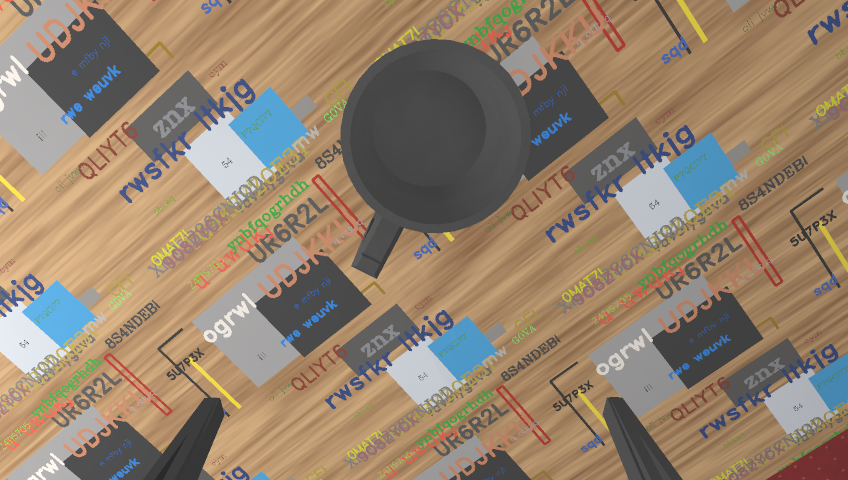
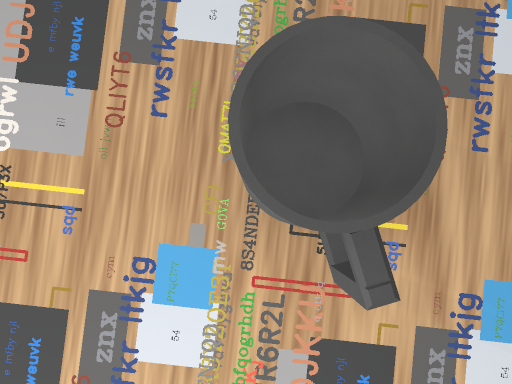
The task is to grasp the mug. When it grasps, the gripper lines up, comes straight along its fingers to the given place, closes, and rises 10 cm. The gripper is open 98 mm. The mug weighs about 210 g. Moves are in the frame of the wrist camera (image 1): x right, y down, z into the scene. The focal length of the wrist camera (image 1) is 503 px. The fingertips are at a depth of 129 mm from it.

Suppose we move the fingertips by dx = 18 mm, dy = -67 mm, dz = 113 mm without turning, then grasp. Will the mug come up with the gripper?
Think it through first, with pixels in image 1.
Open fingertips: (354, 189) and (558, 190)
Their height above the table: 45 mm
Way in: clear.
The fingers overlap it by 44 mm from their tips.
Width at the pads: 40 mm
Once gripped, the pads press on it head-on.
Weight: about 210 g
Center of mass: (424, 146)
The pads can hold that.
Answer: Yes

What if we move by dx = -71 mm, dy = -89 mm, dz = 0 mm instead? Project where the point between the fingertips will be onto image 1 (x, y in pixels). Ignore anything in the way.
(138, 57)

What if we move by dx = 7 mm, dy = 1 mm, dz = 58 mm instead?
(436, 356)

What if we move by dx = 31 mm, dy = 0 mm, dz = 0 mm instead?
(535, 406)

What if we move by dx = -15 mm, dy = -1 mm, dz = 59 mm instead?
(377, 350)

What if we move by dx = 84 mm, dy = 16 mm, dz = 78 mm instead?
(622, 381)

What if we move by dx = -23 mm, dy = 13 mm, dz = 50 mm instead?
(352, 395)
